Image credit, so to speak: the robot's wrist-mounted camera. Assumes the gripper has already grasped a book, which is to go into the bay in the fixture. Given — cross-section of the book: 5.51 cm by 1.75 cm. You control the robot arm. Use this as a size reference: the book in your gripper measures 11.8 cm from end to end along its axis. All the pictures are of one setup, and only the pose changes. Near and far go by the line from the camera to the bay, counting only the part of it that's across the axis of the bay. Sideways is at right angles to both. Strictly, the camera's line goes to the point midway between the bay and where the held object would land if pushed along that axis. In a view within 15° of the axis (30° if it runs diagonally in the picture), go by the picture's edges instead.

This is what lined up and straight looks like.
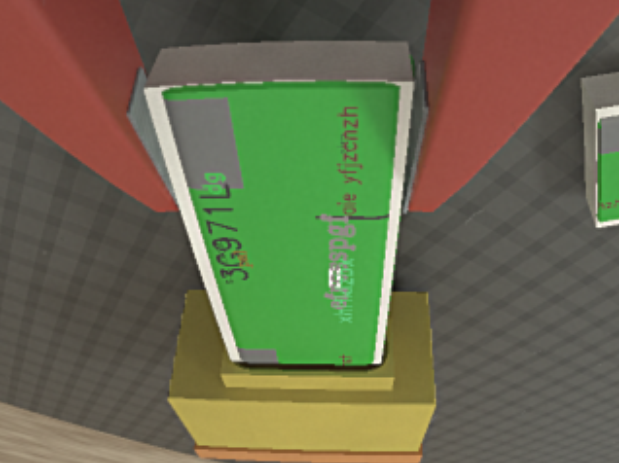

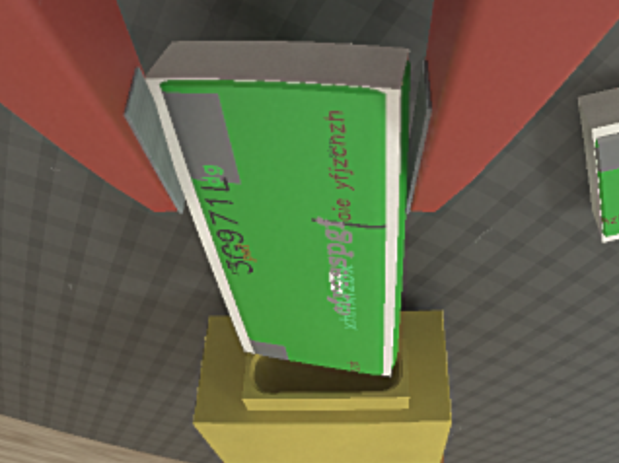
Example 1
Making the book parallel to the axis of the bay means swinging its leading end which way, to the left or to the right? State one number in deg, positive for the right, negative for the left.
1
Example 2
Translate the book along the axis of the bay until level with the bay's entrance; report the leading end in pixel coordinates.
(325, 360)

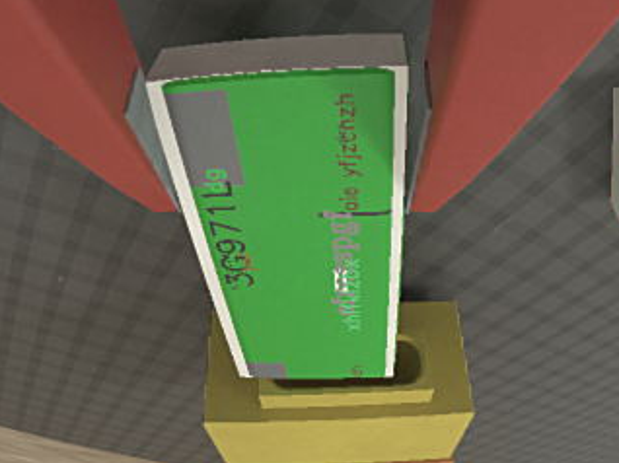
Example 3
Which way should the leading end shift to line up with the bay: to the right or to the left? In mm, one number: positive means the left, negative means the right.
-10
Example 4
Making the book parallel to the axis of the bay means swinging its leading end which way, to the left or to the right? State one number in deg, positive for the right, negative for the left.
-2
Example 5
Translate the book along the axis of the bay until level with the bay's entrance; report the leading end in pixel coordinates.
(318, 362)

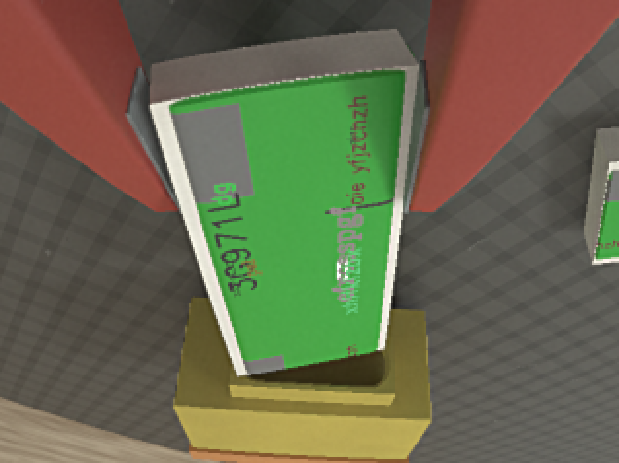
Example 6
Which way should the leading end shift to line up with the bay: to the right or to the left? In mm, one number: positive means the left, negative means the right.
-2
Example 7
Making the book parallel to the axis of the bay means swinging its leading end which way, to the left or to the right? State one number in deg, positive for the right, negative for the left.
-5
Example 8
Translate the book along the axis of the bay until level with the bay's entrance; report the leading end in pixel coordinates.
(307, 357)

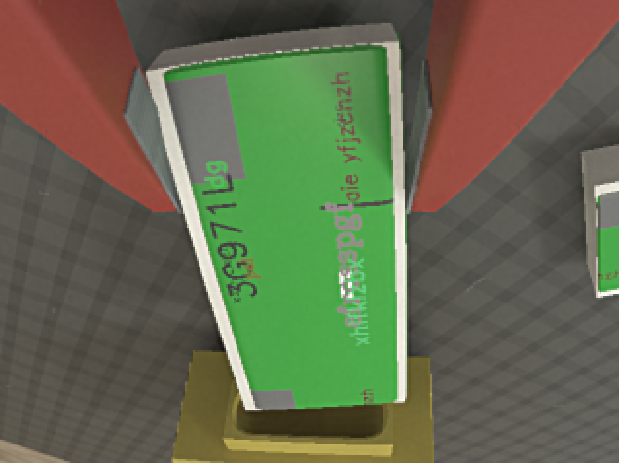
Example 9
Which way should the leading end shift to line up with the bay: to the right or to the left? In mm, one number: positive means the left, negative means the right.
7
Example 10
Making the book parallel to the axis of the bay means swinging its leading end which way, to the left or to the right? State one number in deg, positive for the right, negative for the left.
-2
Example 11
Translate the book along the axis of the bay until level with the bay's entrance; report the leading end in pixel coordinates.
(328, 412)

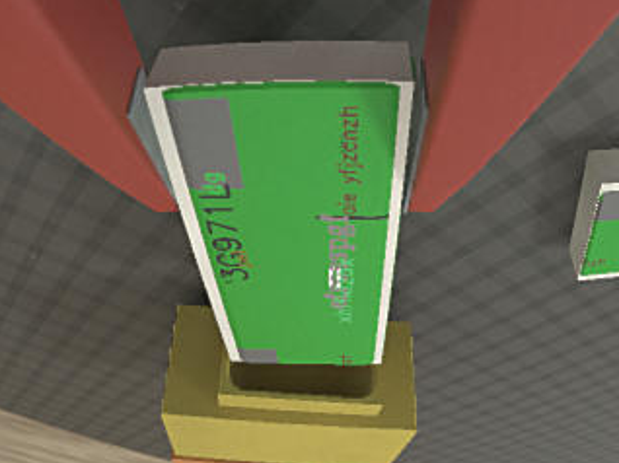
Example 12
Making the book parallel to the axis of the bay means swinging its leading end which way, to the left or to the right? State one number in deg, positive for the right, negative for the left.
-9
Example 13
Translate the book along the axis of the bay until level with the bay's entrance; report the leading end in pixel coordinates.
(304, 361)

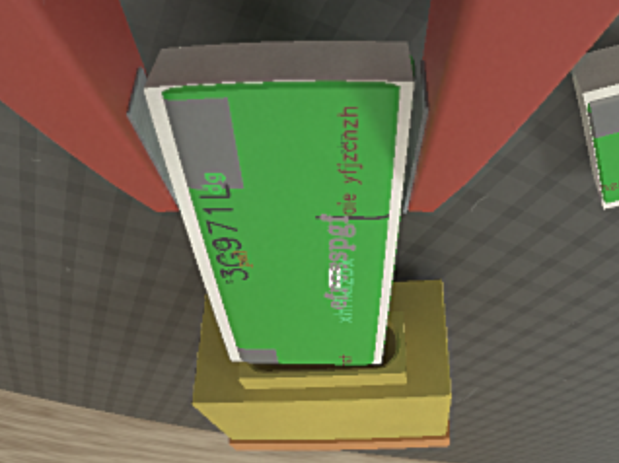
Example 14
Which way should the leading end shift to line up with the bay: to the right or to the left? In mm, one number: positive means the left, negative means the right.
-4
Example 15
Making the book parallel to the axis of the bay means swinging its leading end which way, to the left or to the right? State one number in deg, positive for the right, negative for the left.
9
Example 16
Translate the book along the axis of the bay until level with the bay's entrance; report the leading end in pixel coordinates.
(310, 349)
